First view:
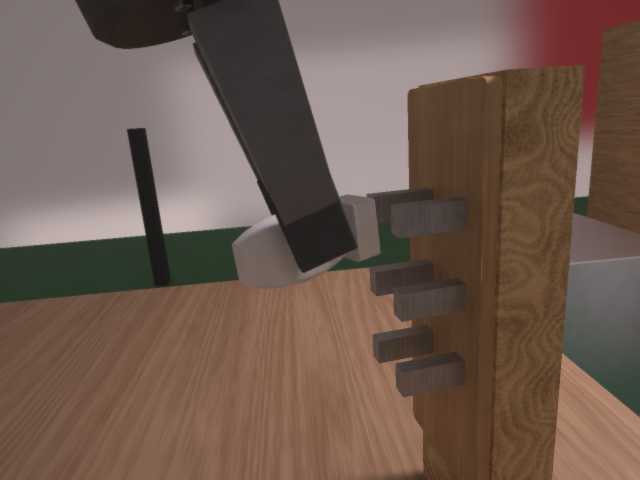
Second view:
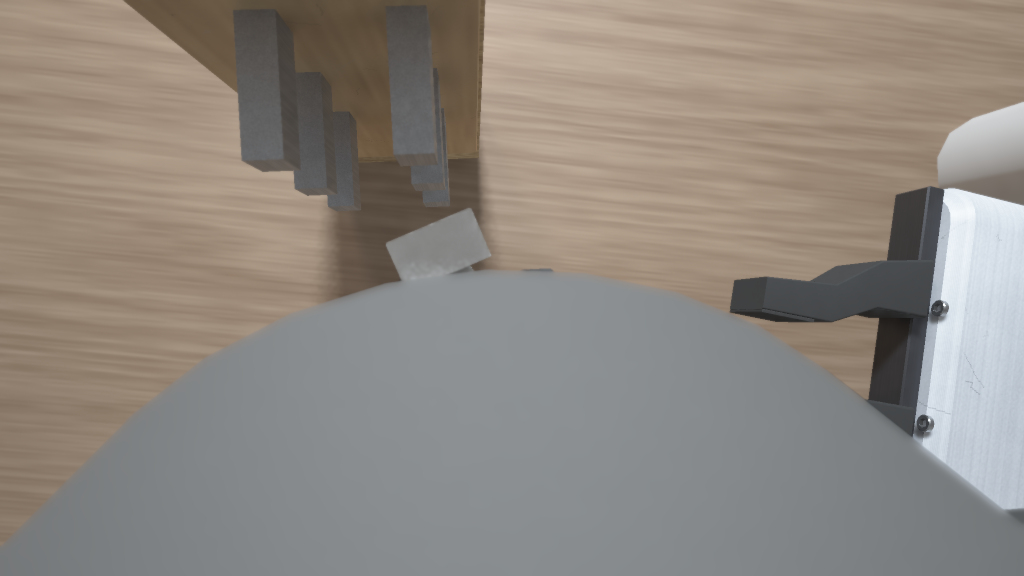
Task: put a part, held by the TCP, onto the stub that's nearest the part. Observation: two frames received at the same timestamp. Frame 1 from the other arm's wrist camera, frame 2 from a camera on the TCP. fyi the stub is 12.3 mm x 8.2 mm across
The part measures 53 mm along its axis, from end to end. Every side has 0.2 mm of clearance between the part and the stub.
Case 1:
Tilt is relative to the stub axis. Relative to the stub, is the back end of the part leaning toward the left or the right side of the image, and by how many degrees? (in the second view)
Toward the right side, 21 degrees
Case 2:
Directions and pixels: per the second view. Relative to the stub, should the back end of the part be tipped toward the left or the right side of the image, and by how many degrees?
Toward the left side, 21 degrees
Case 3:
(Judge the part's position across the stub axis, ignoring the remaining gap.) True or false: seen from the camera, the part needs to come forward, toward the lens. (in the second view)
False
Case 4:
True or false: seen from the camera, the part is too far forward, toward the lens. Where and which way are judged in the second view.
True
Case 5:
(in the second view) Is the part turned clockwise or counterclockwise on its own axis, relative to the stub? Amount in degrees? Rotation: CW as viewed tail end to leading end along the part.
0°
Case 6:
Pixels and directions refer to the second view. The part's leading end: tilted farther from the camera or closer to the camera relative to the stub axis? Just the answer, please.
Closer
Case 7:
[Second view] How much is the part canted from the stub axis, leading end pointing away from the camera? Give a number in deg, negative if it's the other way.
-3
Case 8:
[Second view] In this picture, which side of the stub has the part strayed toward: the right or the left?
It has strayed toward the right.
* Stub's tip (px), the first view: (395, 221)
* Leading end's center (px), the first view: (363, 223)
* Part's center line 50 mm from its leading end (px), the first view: (247, 262)
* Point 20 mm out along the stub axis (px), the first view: (347, 227)
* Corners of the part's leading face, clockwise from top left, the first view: (345, 193), (375, 198), (381, 254), (352, 246)
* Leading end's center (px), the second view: (430, 226)
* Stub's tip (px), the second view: (416, 160)
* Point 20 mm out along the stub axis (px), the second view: (421, 254)
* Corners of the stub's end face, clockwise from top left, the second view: (393, 154), (434, 153), (437, 164), (400, 166)
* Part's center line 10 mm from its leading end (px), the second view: (449, 269)
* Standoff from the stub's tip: 14 mm
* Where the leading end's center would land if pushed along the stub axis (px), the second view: (426, 158)
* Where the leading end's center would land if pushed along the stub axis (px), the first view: (397, 219)
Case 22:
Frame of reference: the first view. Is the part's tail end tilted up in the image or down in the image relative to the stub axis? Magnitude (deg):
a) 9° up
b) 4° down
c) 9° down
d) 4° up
c
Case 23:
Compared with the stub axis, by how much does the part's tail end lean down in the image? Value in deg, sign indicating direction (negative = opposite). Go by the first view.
9
